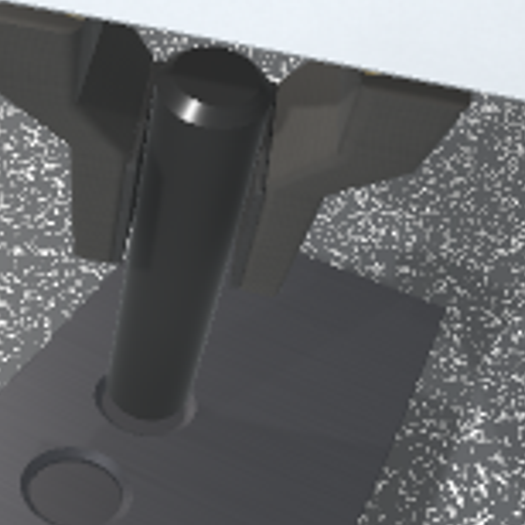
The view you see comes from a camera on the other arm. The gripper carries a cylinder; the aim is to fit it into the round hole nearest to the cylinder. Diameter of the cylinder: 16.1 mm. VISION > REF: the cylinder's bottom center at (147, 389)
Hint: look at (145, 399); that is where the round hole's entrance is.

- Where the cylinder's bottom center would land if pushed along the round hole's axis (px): (141, 415)
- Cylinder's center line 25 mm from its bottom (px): (164, 315)
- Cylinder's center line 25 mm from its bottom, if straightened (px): (170, 287)

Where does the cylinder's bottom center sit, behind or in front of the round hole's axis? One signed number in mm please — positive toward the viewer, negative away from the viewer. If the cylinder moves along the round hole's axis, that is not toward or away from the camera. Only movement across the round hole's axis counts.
4.7

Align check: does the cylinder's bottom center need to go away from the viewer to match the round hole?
Yes
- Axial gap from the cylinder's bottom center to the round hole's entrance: 7.3 mm
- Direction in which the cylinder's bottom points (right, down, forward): [-0.05, 0.73, 0.68]
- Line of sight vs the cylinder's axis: 31°
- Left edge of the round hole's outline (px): (103, 390)
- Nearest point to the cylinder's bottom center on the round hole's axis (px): (151, 373)

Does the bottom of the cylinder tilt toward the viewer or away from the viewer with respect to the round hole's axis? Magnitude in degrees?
16° away

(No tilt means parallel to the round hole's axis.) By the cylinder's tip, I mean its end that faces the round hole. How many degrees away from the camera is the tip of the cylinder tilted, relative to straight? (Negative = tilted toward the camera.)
16°
